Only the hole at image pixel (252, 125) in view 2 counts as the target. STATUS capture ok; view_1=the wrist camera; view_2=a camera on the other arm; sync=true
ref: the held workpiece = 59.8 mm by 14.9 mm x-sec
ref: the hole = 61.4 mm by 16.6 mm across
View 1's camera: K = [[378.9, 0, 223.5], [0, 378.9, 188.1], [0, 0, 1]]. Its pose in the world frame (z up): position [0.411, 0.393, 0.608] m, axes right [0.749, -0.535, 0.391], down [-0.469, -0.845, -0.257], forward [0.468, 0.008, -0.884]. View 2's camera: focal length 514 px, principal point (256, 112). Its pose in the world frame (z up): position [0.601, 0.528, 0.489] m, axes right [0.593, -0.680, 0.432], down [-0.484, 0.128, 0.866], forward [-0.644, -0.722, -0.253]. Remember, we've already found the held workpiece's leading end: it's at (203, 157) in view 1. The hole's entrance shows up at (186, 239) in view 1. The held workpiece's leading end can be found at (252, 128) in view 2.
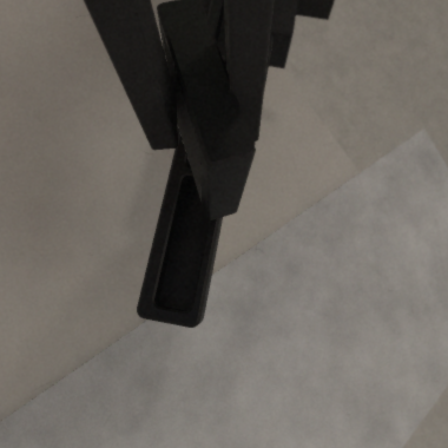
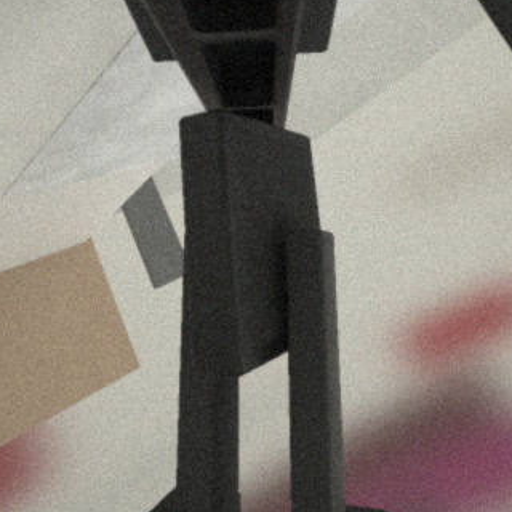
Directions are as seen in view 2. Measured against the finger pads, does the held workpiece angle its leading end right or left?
Left

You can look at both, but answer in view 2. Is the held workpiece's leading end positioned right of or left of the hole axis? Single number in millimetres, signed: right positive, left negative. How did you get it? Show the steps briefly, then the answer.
Leading end at (252, 128), hole at (252, 125)
Gap along the axis ≈ 7.6 mm
Pushed straight in, it lands at (251, 104)
Its miss has a component of 0.0 px left
Scale that way ≈ 2.81 px/mm
Offset = 0.0 / 2.81 = 0.0 mm
So: 0.0

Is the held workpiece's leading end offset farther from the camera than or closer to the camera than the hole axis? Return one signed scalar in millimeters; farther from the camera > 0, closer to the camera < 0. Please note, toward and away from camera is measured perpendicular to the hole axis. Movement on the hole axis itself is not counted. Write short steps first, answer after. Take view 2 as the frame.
Leading end at (252, 128), hole at (252, 125)
Gap along the axis ≈ 7.6 mm
Pushed straight in, it lands at (251, 104)
Its miss has a component of 21.0 px closer to the camera
Scale that way ≈ 0.56 px/mm
Offset = 21.0 / 0.56 = 37.5 mm
So: -37.5

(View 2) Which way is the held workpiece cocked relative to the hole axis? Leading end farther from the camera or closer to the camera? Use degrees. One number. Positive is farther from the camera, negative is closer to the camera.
2

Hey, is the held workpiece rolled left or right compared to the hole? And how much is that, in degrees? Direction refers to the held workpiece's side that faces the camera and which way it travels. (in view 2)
Left, 28°

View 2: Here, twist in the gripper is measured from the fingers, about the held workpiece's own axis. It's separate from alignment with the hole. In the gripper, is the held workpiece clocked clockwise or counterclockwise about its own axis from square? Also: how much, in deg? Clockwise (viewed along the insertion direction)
Counterclockwise, 13°

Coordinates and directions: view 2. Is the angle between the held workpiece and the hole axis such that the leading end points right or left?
Left

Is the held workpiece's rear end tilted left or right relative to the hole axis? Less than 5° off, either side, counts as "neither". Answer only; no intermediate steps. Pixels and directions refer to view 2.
neither
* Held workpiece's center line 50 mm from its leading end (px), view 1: (203, 99)
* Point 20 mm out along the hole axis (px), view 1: (181, 231)
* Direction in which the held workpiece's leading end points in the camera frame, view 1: [-0.05, 0.32, 0.95]
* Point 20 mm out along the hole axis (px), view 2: (255, 176)
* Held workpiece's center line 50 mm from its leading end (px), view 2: (267, 293)
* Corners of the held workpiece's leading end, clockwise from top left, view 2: (180, 117), (219, 107), (308, 136), (276, 142)
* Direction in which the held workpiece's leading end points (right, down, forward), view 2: [-0.09, -0.97, 0.24]
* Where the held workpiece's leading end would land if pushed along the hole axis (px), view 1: (204, 163)
